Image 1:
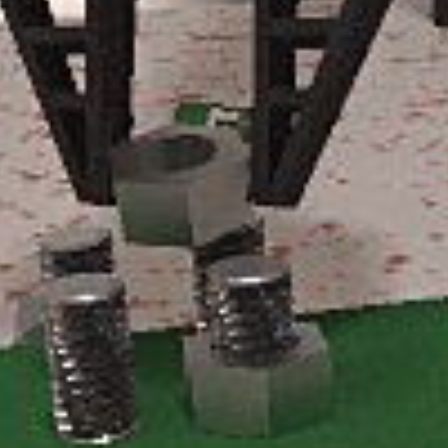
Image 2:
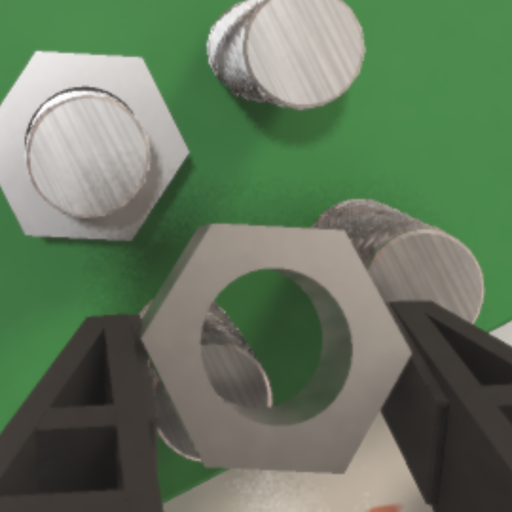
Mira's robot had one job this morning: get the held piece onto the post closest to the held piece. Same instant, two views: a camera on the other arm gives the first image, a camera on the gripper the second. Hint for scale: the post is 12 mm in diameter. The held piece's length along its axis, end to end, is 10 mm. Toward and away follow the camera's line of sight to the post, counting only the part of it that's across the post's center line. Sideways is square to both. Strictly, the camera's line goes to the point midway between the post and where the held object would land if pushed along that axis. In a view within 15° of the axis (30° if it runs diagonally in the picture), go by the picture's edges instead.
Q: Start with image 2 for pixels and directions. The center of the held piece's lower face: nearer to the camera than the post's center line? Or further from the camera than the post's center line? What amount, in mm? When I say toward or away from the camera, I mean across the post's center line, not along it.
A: Nearer, 4 mm

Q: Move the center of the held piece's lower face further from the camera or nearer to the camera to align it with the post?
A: Further

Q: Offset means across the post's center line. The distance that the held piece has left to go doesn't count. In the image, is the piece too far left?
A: No

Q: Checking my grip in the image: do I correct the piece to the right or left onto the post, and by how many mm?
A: Left, 7 mm

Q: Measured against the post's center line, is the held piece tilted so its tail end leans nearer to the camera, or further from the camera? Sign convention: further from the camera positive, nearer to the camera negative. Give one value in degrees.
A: -11

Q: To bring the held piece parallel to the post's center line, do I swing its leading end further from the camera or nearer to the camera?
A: Nearer
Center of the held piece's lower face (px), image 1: (185, 216)
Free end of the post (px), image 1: (225, 218)
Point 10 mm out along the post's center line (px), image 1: (220, 153)
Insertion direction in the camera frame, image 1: [0.09, 0.93, 0.35]
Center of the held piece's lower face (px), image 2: (254, 336)
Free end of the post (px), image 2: (211, 402)
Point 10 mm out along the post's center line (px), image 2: (230, 443)
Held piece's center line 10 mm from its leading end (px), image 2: (276, 345)
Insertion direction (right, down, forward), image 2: [-0.04, 0.00, 1.00]
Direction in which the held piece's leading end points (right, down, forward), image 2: [-0.02, 0.20, 0.98]
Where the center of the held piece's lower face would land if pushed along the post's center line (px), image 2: (250, 330)
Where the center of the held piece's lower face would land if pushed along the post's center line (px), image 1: (186, 230)

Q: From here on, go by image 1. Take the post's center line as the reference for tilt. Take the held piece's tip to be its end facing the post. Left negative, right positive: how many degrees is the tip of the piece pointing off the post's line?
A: 3°
